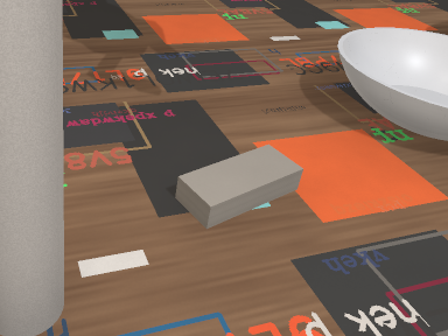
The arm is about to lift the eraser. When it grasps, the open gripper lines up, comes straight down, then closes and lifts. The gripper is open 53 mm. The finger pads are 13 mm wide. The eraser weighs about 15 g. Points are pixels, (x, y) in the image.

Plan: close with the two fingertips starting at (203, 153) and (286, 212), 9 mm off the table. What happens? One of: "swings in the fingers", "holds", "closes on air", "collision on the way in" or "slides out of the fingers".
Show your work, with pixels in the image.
Way in: clear.
The fingers overlap it by 4 mm from their tips.
Width at the pads: 24 mm
Once gripped, the pads press on it head-on.
Weight: about 15 g
Center of mass: (240, 183), 0 mm horizontally from the middle of where it's gripped
The pads can hold that.
Answer: holds
